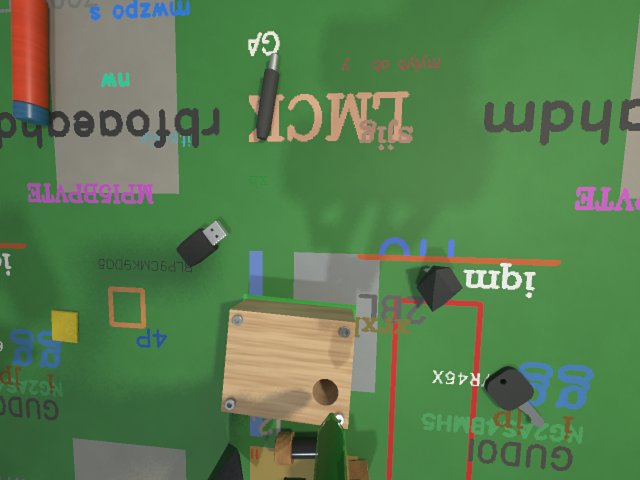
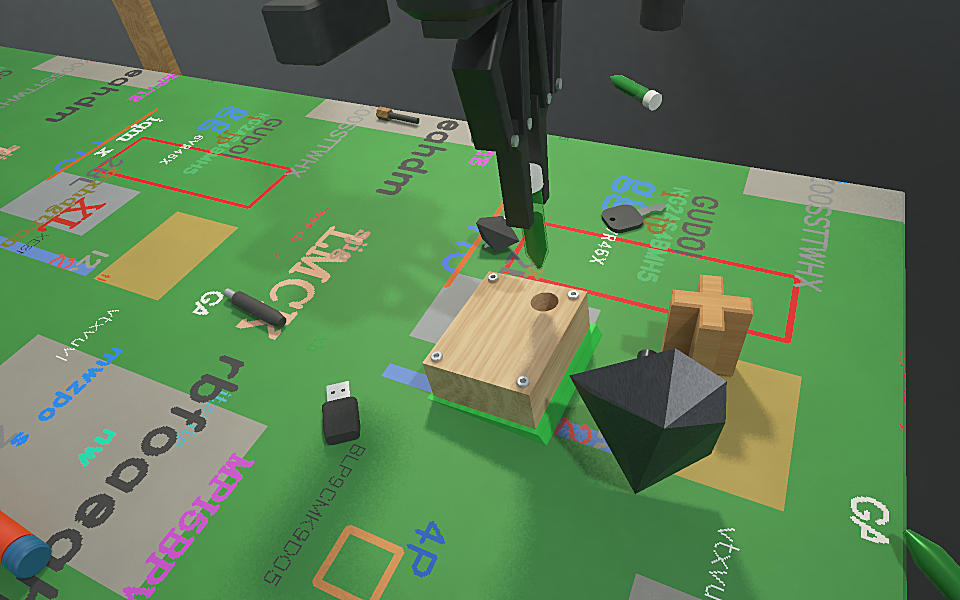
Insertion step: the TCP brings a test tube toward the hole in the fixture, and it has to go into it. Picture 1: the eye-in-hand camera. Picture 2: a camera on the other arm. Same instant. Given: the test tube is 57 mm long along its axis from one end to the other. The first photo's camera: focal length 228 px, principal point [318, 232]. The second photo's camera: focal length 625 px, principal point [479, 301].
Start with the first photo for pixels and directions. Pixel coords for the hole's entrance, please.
[325, 392]
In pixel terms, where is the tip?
[331, 415]
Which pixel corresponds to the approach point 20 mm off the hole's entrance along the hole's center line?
[323, 420]
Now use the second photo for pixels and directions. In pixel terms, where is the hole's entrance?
[544, 301]
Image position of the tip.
[539, 268]
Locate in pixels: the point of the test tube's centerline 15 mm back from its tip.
[536, 244]
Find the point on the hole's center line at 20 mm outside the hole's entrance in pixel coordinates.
[540, 272]
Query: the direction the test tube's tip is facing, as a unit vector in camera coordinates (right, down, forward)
[0.17, 0.73, 0.66]
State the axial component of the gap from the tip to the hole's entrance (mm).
20
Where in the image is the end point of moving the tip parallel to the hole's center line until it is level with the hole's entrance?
[543, 296]
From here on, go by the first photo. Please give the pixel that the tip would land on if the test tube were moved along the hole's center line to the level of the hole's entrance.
[332, 388]
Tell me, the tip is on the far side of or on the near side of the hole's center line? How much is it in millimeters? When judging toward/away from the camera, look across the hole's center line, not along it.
2 mm to the near side
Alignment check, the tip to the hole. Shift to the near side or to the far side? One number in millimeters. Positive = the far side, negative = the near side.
2
